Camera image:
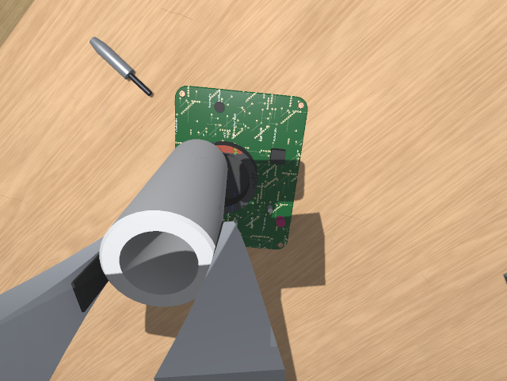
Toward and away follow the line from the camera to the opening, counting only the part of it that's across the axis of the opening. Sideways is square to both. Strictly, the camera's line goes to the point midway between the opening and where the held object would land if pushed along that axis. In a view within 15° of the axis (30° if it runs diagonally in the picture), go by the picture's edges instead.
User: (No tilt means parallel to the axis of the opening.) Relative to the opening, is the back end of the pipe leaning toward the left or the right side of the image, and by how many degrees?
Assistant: Toward the right side, 5 degrees

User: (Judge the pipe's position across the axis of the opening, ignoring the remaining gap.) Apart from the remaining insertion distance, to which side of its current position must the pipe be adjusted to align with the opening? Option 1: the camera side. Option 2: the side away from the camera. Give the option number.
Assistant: 2

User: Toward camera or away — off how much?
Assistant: 2 mm toward the camera.

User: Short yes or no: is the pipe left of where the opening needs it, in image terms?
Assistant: Yes

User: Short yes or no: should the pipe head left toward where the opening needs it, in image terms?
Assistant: No
